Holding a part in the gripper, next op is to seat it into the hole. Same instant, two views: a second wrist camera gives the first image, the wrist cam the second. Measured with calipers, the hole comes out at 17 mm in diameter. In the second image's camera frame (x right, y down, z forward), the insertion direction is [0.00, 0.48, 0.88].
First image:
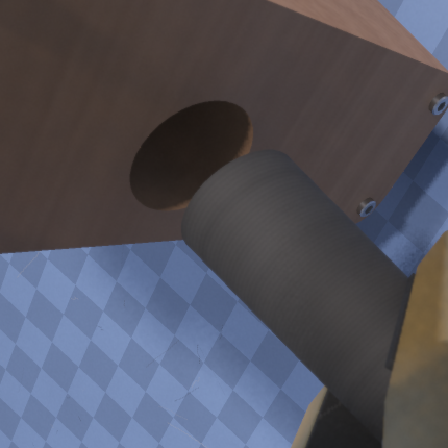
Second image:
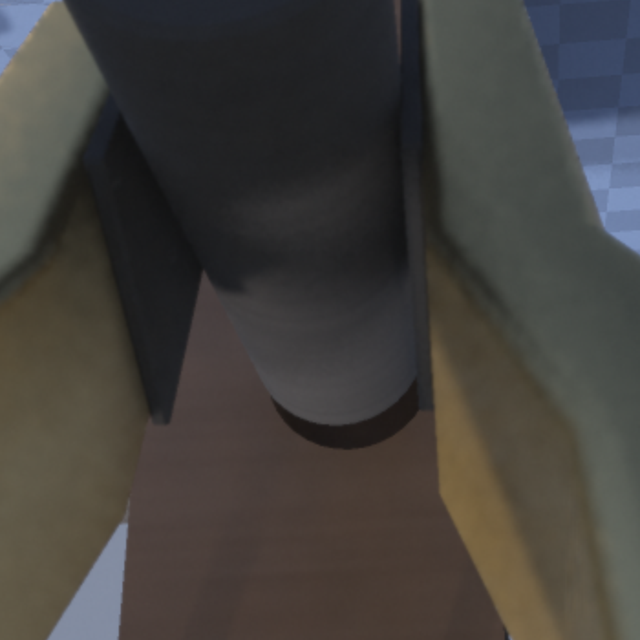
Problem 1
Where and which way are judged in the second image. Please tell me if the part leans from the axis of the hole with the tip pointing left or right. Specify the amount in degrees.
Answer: 0°

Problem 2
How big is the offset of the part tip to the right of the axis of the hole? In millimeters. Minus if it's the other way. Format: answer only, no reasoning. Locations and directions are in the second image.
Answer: 0
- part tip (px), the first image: [241, 203]
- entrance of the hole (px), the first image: [195, 158]
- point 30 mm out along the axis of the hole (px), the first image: [365, 330]
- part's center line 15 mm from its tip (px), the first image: [326, 289]
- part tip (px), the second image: [339, 340]
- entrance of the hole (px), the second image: [349, 366]
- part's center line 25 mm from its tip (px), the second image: [308, 231]
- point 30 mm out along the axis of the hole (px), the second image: [315, 246]
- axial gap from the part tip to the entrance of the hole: 8 mm
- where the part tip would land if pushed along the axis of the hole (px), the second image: [347, 366]
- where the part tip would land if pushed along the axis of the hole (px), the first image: [195, 157]

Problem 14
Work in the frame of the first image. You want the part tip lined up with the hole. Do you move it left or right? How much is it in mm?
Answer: 0 mm
